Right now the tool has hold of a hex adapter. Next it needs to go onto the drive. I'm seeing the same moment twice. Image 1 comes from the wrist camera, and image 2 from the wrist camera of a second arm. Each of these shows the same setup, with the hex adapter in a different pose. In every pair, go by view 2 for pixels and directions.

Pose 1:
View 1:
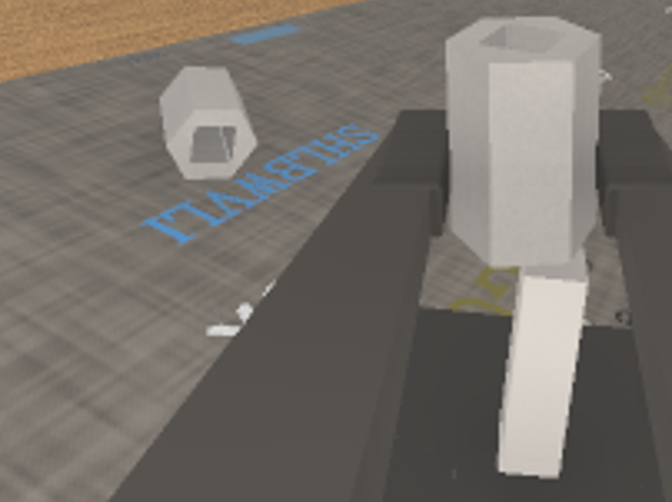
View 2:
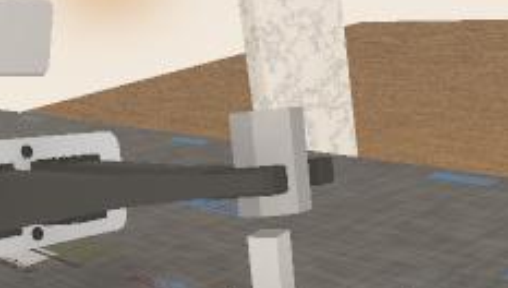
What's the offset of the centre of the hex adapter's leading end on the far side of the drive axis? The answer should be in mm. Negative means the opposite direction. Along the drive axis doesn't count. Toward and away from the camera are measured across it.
4
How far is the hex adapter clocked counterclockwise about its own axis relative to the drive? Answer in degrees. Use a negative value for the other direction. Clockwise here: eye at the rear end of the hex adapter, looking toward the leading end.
-24
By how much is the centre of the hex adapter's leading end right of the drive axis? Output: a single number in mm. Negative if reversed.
3
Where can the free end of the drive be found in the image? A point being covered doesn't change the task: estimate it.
(268, 233)
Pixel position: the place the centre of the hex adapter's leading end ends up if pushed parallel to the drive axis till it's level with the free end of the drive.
(277, 228)

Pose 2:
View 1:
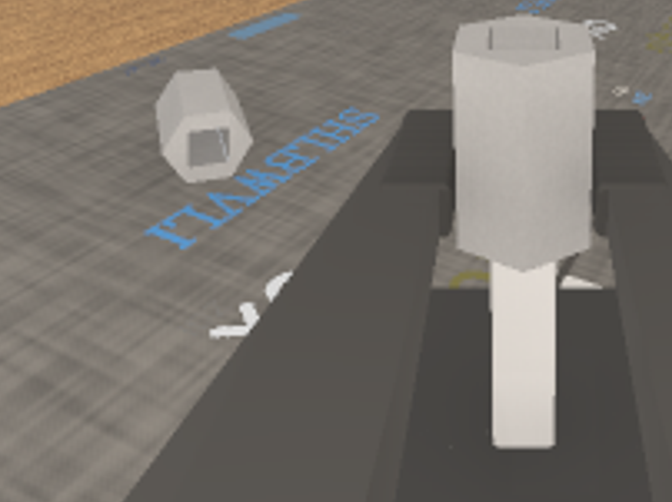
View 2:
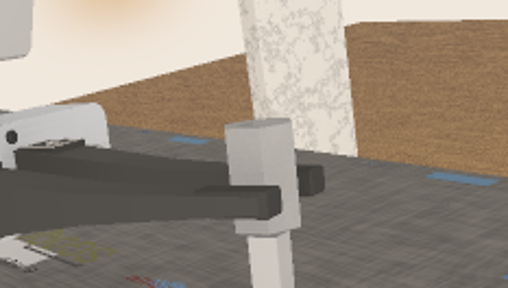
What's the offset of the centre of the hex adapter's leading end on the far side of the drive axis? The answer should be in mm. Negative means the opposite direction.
0
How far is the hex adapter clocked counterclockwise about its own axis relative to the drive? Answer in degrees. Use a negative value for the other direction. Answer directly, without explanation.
0
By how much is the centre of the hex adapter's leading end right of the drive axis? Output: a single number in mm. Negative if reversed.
0
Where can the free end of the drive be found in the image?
(268, 233)
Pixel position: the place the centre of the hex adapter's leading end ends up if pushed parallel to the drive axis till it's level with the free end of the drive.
(268, 233)

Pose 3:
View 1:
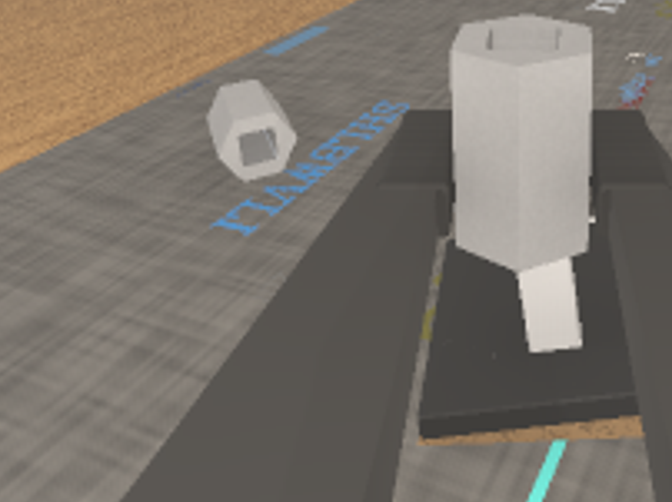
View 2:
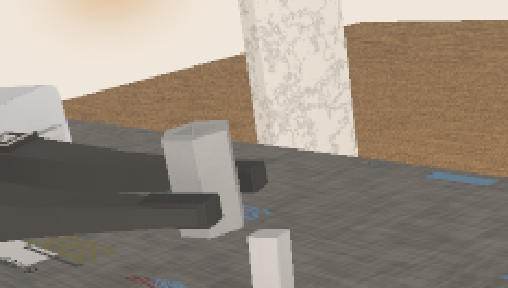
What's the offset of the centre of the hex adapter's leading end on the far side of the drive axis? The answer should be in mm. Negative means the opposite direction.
11
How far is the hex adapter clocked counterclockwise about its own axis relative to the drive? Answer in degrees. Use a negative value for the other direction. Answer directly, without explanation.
-4
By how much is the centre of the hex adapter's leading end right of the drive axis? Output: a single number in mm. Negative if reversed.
-16
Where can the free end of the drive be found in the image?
(268, 233)
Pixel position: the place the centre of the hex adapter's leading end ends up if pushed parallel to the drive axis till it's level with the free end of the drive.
(213, 230)

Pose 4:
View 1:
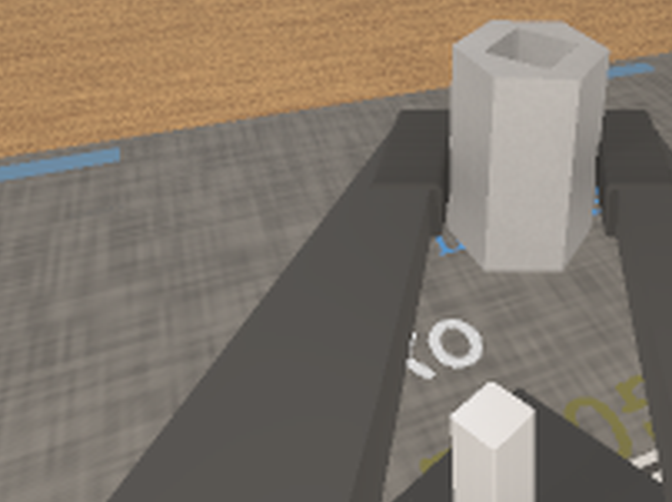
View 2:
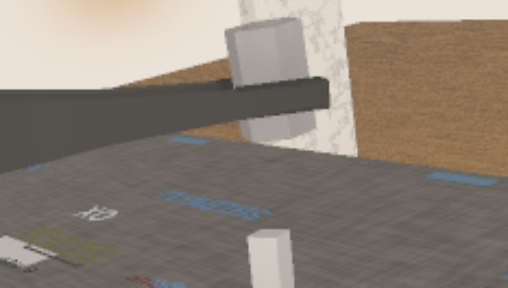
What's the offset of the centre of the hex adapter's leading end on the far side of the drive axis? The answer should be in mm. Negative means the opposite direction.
-3
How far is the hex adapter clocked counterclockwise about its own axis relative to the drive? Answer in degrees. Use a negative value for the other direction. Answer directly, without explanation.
14
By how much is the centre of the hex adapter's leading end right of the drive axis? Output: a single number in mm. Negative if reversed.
6
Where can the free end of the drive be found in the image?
(268, 233)
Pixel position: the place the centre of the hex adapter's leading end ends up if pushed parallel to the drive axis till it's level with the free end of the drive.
(288, 233)

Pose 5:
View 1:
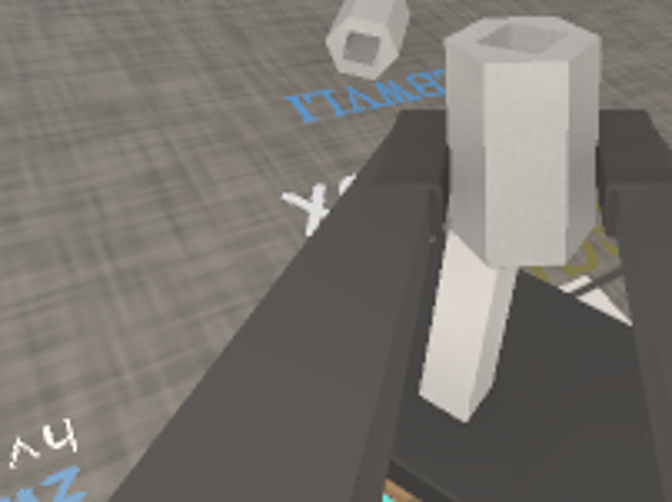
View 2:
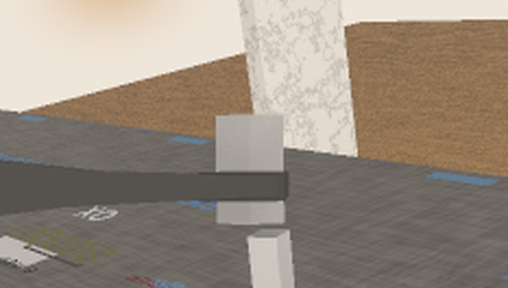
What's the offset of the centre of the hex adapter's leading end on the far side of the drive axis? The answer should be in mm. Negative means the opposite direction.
-4
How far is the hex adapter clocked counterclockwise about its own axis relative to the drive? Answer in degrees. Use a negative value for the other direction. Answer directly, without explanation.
-1
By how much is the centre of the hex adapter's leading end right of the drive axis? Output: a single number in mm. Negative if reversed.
-5
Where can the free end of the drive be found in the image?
(268, 233)
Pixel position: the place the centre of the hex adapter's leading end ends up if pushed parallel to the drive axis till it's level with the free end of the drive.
(252, 238)

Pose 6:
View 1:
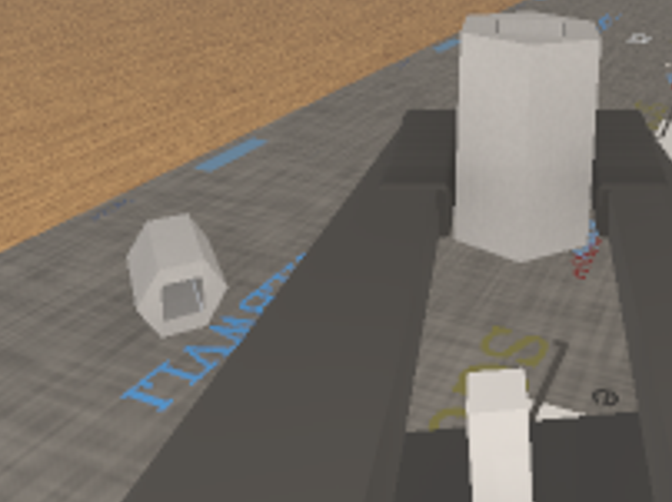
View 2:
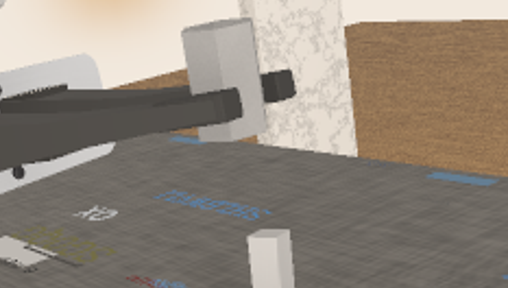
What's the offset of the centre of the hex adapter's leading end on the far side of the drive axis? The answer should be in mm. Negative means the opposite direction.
-2
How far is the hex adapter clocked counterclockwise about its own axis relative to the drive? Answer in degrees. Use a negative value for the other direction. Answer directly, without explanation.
-4
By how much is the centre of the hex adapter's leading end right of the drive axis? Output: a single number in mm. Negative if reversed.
-7
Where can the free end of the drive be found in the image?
(268, 233)
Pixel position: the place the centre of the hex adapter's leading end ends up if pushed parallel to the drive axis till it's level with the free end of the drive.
(245, 237)
